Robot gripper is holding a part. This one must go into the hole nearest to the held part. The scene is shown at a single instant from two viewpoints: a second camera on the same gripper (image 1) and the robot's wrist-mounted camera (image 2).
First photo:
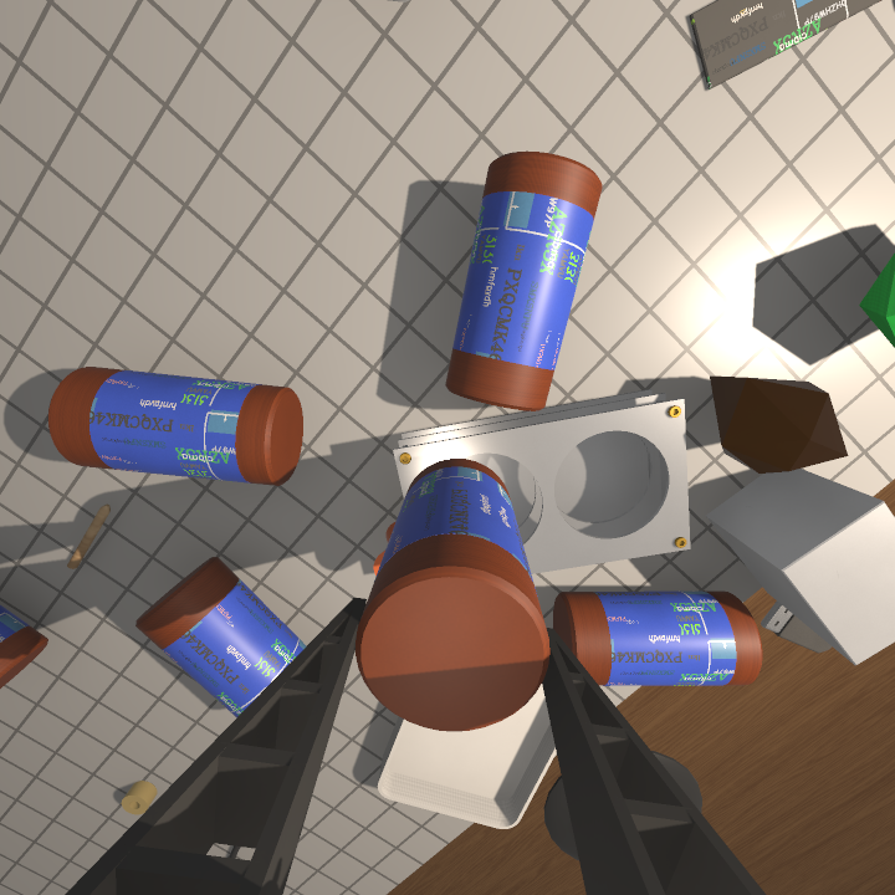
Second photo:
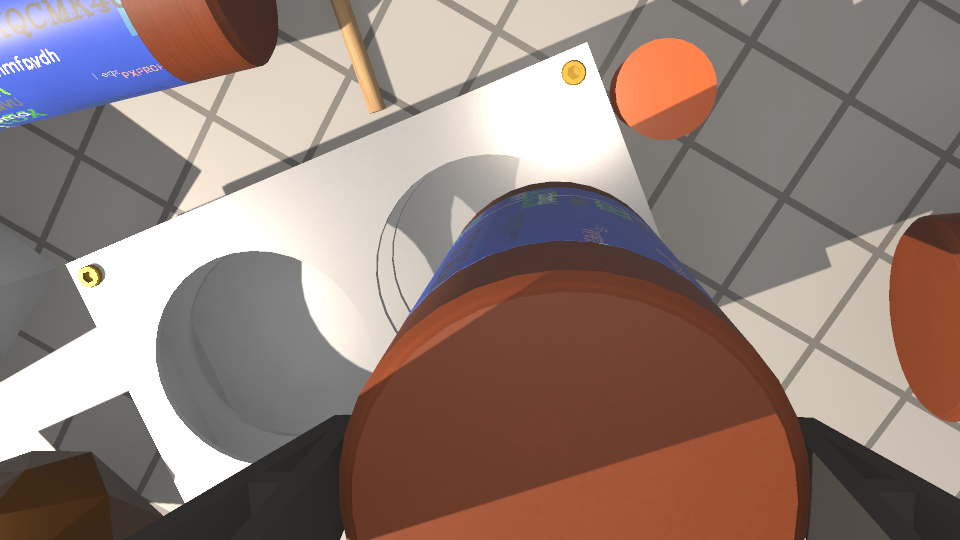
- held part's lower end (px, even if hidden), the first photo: [457, 508]
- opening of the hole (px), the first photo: [486, 507]
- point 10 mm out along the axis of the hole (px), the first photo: [487, 515]
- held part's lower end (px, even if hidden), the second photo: [555, 292]
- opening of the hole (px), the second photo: [492, 273]
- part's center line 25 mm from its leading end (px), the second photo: [557, 319]
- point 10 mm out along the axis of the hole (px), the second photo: [488, 281]
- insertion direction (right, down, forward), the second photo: [0.10, -0.20, 0.97]
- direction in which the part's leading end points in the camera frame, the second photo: [0.08, -0.20, 0.98]
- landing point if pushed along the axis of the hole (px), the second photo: [556, 281]
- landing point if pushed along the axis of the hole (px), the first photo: [457, 498]
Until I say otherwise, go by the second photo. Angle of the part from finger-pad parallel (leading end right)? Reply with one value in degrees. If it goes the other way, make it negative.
-1
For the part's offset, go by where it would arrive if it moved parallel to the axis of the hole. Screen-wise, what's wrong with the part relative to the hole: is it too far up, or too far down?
It's too far down on the screen.
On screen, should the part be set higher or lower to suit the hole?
higher
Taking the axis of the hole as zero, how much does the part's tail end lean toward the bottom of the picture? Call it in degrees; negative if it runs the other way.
0
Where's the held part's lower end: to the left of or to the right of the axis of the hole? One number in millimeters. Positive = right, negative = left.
16
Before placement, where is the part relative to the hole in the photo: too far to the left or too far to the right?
It's too far to the right.
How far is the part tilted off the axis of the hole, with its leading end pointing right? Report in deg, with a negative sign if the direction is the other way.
-1
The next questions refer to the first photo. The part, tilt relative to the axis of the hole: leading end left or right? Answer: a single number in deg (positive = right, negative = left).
1
